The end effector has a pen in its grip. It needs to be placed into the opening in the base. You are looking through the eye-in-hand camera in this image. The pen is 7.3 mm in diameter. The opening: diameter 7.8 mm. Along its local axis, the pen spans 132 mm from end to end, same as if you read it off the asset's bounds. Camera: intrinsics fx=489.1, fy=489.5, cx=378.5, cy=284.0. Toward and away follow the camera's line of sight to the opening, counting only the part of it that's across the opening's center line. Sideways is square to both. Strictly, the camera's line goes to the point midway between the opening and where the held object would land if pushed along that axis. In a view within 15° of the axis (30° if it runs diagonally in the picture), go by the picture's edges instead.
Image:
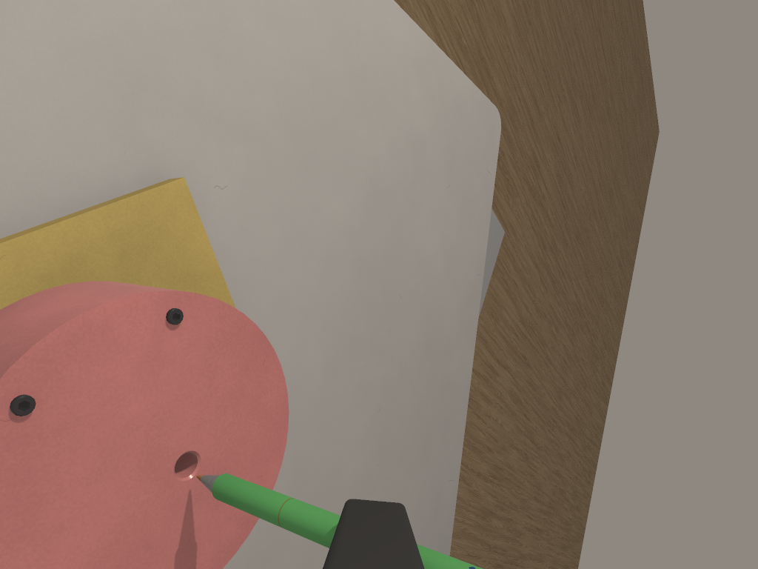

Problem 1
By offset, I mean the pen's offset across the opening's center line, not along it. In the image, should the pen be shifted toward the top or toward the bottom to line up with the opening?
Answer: Toward the top
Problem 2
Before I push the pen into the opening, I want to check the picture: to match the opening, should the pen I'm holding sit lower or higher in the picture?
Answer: higher
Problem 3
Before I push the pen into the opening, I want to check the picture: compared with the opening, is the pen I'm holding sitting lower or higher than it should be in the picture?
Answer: lower
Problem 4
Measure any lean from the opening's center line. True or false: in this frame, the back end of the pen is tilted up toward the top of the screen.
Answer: True
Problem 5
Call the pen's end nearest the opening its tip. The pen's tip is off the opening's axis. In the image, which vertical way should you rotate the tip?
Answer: Up
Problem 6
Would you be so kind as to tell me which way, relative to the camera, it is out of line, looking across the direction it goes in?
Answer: Away from the camera
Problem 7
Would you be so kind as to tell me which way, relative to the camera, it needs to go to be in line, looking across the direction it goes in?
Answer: Toward the camera
